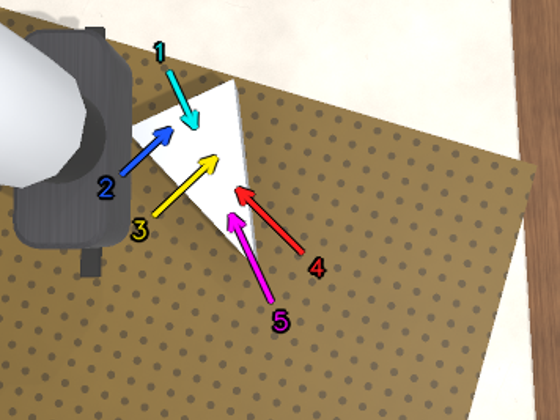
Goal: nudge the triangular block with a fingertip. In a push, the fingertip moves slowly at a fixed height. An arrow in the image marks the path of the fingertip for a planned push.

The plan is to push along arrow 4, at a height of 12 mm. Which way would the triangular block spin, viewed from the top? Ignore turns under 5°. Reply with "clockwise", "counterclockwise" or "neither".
clockwise
